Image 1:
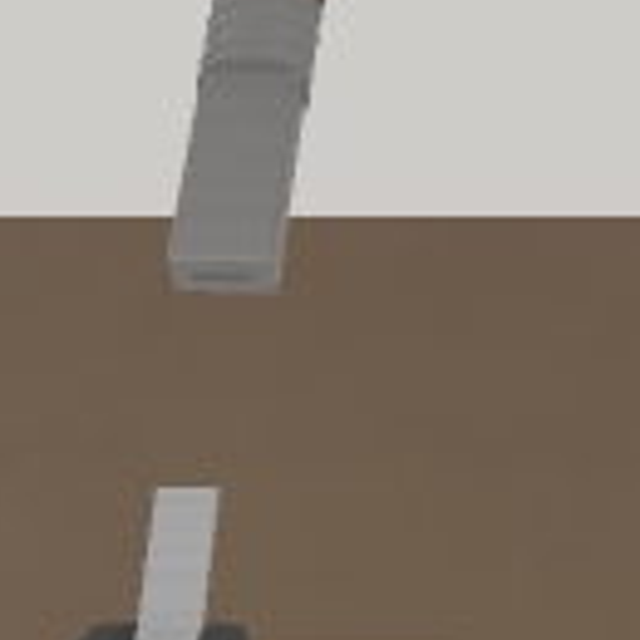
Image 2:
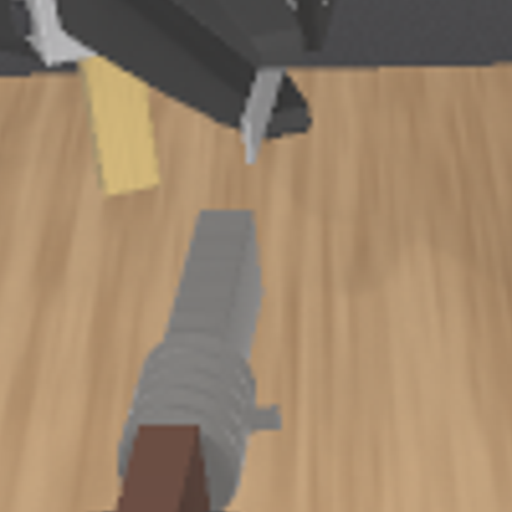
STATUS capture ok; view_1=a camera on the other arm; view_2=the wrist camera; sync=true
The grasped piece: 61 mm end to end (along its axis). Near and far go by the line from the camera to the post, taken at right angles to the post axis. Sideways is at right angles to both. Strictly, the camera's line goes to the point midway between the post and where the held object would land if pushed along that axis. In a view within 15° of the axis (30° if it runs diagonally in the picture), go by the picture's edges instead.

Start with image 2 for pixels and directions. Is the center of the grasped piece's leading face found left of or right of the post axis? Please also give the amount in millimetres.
2 mm right
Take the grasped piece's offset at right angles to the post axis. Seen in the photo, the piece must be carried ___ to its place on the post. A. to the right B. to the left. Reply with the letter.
B
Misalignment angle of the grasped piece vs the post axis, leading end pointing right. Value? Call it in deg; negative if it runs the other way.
-2
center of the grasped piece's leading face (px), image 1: (222, 276)
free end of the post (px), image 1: (188, 488)
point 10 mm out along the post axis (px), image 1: (201, 392)
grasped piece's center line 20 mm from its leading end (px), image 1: (248, 120)
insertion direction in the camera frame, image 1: [0.00, 0.86, -0.51]
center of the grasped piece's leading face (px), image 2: (231, 252)
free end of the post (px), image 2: (248, 142)
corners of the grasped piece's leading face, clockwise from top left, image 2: (198, 209), (253, 208), (263, 294), (210, 295)
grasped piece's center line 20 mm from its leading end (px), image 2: (204, 365)
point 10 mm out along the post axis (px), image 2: (234, 184)
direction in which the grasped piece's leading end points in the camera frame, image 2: [-0.06, -0.57, 0.82]
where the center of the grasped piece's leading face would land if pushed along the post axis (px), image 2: (265, 143)
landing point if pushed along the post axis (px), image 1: (193, 499)
